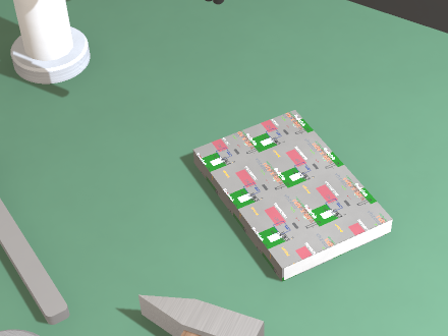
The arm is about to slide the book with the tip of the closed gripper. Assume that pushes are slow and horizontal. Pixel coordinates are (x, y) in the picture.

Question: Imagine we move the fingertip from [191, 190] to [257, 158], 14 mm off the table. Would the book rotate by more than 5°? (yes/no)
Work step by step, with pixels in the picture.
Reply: In the picture, it goes mostly right.
The center of mass is at [289, 189].
The push's line passes above the center of mass.
Pushing right, above the center of mass, turns it clockwise.
Answer: yes
